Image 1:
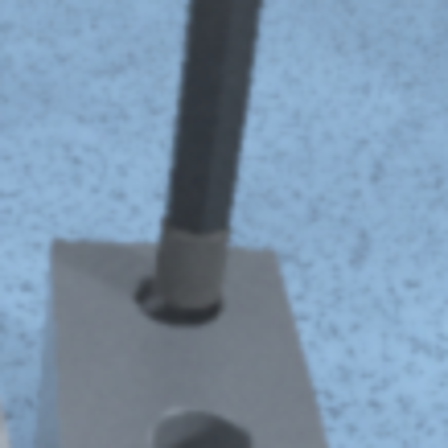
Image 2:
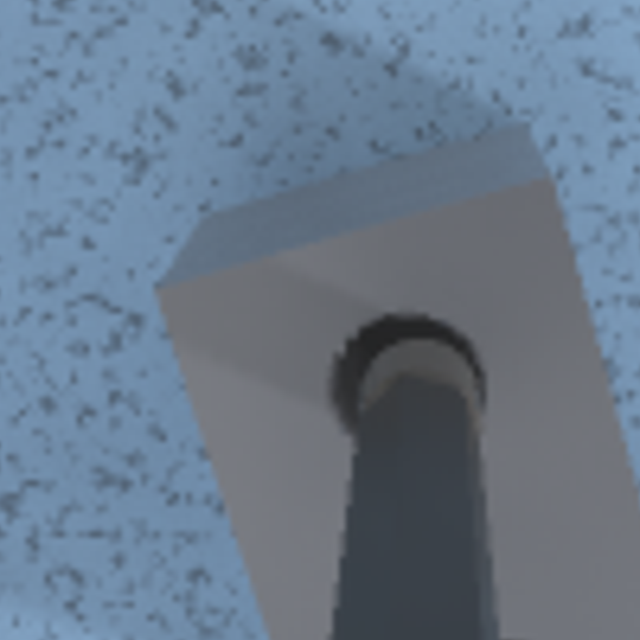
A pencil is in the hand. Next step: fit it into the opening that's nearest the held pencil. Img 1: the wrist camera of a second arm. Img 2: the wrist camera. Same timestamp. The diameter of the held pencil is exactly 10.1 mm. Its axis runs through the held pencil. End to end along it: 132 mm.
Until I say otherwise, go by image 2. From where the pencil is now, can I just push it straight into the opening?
No. Move the pencil 1.1 mm to the left. Then slide it straight in.

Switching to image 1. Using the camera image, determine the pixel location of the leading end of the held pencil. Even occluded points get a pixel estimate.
(186, 293)

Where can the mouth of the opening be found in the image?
(178, 298)

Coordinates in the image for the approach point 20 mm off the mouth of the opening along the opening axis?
(194, 183)

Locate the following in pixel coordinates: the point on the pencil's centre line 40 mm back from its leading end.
(219, 46)

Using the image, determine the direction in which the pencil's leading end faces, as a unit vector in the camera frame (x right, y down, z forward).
[-0.02, 0.77, 0.63]

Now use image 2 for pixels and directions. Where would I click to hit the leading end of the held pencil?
(420, 393)

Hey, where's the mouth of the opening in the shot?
(407, 389)

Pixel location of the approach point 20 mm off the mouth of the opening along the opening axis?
(406, 449)

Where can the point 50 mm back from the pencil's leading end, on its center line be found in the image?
(418, 581)

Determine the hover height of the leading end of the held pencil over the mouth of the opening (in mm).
1.3 mm

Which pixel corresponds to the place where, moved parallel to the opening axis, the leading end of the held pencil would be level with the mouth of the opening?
(420, 390)

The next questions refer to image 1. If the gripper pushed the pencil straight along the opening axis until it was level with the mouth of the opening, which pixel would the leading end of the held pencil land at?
(185, 300)
